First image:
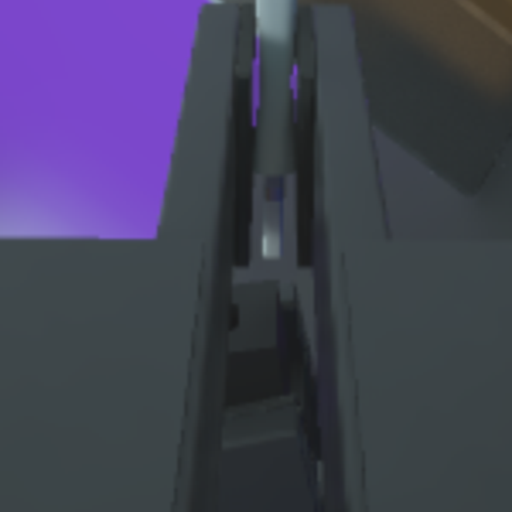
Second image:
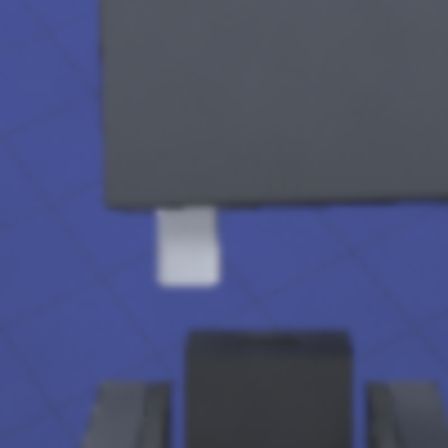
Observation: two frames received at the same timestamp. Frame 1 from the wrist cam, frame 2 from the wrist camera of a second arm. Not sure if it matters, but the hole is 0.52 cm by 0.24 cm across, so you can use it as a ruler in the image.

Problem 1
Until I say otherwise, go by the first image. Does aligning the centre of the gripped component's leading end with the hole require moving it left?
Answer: yes
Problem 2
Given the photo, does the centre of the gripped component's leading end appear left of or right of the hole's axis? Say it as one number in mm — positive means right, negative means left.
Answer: +6.1
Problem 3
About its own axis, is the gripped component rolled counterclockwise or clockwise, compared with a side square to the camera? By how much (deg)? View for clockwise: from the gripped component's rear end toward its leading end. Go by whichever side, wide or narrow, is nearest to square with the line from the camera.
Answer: Hard to tell from this view: somewhere between 20° clockwise and 13° counterclockwise. A closer look or another angle would help.
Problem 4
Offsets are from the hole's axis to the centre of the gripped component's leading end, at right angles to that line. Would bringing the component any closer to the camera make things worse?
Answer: No
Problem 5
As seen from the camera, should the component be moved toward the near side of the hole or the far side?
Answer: near
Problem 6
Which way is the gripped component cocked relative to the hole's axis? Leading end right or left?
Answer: left
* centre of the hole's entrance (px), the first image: [227, 317]
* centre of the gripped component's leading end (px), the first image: [273, 248]
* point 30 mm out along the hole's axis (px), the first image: [187, 58]
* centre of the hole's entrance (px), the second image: [268, 341]
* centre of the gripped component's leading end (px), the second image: [189, 283]
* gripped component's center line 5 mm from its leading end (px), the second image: [188, 224]
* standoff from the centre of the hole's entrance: 3.9 mm
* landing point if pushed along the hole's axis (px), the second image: [190, 329]
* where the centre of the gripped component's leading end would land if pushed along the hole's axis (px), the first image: [278, 279]
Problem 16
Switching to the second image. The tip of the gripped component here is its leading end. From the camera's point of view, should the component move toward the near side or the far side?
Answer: Toward the near side.
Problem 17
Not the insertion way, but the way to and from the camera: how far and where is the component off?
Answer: 5.7 mm too far from the camera
